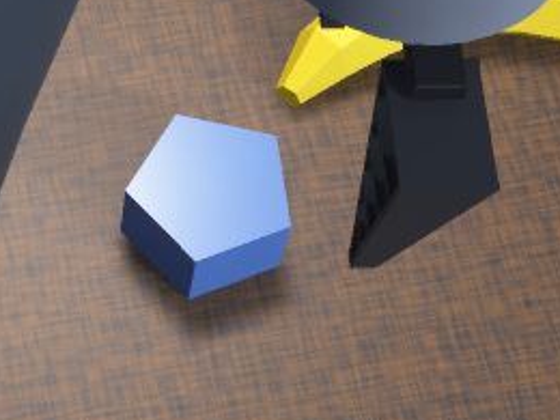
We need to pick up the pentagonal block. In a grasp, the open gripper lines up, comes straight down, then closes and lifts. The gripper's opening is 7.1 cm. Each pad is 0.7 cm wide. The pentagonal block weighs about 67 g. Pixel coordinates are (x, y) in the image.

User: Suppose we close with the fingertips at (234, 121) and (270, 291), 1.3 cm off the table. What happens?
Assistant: It's held firmly, and lifts cleanly.
